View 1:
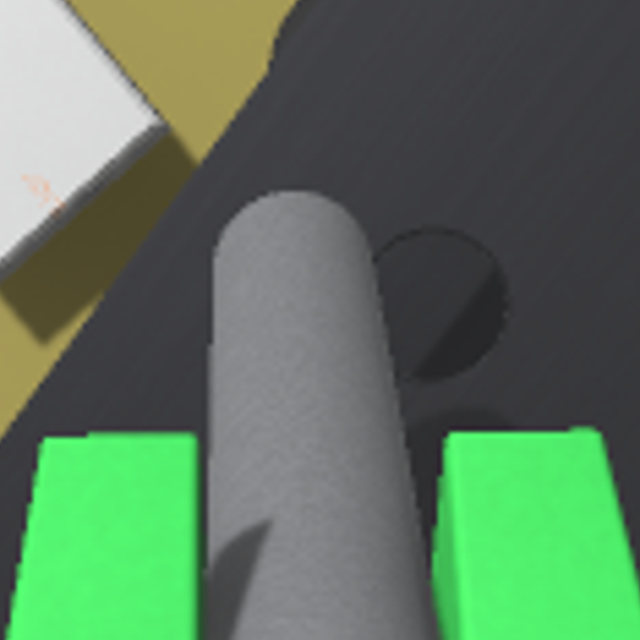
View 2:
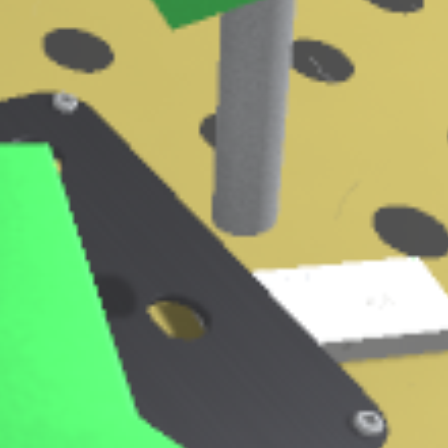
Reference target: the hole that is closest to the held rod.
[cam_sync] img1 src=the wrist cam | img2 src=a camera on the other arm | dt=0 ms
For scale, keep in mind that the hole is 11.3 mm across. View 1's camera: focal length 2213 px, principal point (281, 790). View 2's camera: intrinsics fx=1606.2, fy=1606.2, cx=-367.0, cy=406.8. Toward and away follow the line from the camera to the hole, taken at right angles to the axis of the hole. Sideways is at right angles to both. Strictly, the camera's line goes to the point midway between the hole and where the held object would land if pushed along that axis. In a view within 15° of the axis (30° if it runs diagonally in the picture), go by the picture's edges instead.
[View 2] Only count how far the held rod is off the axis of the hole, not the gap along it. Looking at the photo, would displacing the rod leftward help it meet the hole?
Yes
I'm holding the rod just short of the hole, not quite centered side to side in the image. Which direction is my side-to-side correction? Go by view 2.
Leftward.
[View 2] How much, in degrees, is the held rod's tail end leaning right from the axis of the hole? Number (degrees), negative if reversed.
-17
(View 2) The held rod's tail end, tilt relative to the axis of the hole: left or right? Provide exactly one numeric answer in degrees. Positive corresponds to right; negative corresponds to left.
-17
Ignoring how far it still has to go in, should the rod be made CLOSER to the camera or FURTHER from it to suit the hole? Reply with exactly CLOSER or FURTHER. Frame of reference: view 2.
CLOSER
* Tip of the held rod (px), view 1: (293, 270)
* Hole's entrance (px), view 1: (432, 307)
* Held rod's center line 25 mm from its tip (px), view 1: (302, 398)
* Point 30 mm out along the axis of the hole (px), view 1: (427, 314)
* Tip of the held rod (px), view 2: (244, 216)
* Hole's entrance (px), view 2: (179, 315)
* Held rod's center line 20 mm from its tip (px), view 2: (250, 126)
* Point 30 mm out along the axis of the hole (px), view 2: (241, 192)
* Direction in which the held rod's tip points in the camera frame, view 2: [0.22, 0.68, 0.70]
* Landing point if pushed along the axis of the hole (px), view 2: (206, 290)
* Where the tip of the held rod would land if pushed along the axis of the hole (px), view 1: (310, 271)
